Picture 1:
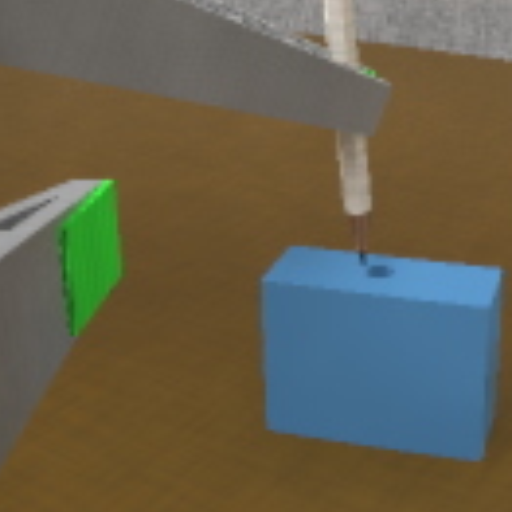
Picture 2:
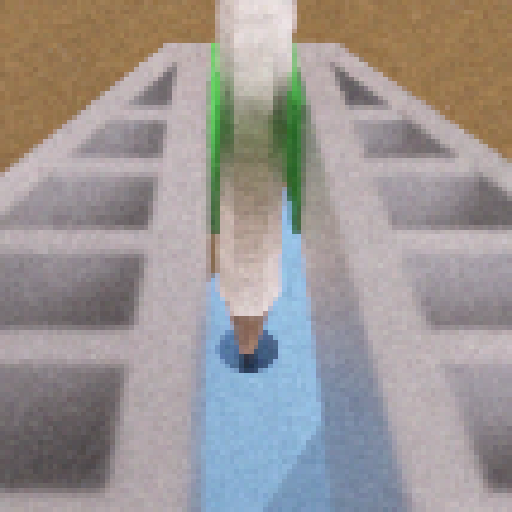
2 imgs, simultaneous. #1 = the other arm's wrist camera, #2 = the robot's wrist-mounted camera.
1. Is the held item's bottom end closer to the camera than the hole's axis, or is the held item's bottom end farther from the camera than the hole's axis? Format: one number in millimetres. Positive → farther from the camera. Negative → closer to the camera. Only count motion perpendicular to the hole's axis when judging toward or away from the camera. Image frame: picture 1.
-1.0
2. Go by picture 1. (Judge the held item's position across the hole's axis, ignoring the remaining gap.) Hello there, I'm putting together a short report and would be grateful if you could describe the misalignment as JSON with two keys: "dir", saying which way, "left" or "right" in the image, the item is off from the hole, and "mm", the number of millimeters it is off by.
{"dir": "left", "mm": 4.2}
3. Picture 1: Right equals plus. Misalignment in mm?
-4.2 mm
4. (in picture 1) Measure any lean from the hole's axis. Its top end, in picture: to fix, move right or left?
right
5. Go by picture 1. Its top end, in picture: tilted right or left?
left
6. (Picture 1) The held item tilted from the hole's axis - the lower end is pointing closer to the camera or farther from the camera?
farther
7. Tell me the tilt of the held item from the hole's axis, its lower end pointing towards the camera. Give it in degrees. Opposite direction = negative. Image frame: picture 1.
-2
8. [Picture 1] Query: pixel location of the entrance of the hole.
(379, 271)
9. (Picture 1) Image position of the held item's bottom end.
(363, 264)
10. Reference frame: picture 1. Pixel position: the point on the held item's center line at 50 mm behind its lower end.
(345, 83)
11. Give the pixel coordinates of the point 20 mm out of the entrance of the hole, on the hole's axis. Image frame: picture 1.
(380, 201)
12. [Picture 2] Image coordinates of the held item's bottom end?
(246, 363)
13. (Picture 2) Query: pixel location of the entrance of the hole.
(248, 348)
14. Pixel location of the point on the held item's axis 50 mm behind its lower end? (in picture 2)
(253, 104)
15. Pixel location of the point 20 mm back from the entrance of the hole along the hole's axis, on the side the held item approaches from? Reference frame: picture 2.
(250, 247)
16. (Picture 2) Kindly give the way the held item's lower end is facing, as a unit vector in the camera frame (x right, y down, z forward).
[0.00, 0.72, 0.69]
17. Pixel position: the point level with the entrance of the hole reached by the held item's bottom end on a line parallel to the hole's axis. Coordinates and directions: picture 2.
(246, 375)
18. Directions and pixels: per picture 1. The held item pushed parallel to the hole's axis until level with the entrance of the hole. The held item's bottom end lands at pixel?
(363, 273)
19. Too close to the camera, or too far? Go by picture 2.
Too close.
